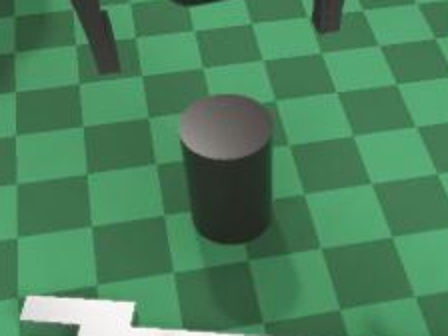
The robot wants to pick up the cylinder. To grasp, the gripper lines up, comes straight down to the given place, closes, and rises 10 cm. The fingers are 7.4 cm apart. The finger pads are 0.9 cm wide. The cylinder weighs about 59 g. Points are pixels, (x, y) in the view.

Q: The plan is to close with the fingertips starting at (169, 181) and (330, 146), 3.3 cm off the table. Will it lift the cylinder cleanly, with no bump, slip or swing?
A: Yes.
